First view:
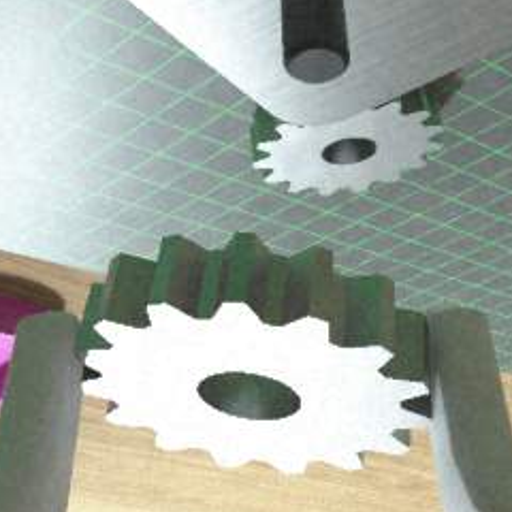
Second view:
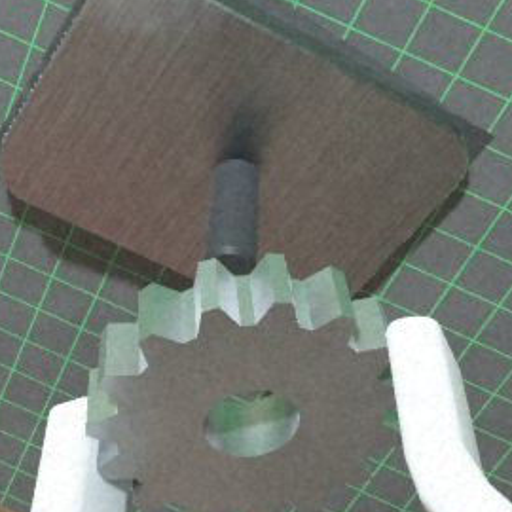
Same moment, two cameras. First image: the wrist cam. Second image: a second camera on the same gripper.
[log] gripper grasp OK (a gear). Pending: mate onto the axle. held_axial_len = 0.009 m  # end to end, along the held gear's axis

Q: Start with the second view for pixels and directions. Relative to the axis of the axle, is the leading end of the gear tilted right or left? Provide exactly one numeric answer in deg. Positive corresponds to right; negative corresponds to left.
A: -8
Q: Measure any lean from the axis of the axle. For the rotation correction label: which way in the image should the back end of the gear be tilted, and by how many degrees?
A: Left, 8°
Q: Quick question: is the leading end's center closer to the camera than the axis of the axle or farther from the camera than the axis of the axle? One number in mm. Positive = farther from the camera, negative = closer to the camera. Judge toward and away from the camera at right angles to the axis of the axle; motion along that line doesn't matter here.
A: -14.4
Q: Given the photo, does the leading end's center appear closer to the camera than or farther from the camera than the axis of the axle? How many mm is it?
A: closer, 14.4 mm
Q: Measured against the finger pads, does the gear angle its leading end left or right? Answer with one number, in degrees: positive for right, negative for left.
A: -8
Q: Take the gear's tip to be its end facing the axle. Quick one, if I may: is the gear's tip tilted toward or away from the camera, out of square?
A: Away
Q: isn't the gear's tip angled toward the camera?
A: no
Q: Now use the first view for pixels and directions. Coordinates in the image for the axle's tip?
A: (316, 66)
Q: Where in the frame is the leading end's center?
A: (257, 328)
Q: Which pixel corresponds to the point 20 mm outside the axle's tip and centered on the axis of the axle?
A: (326, 187)
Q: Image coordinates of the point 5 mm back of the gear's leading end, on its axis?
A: (252, 367)
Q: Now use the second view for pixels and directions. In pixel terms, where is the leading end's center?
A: (245, 371)
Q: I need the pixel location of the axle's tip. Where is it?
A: (229, 269)
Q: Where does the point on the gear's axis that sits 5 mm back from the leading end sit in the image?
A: (249, 401)
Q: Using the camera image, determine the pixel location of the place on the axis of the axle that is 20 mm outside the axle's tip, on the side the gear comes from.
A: (222, 361)
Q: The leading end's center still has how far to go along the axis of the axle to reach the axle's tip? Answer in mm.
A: 33.0 mm
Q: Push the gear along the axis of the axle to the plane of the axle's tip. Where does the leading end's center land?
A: (253, 211)
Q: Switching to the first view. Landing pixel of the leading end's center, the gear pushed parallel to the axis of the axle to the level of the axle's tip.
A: (254, 115)
